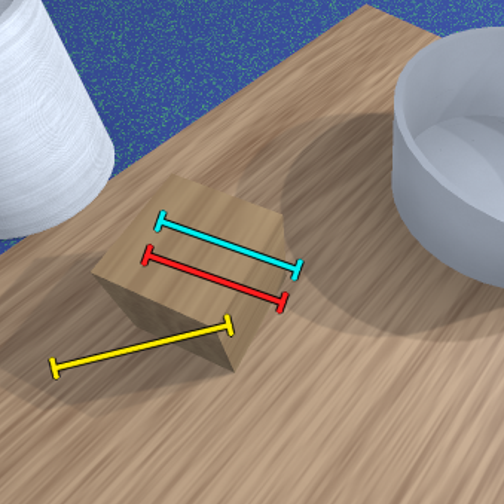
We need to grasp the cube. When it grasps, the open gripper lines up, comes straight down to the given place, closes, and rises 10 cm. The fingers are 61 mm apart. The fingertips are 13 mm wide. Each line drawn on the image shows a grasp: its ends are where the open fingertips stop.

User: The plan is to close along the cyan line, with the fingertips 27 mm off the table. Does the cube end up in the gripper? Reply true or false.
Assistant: true
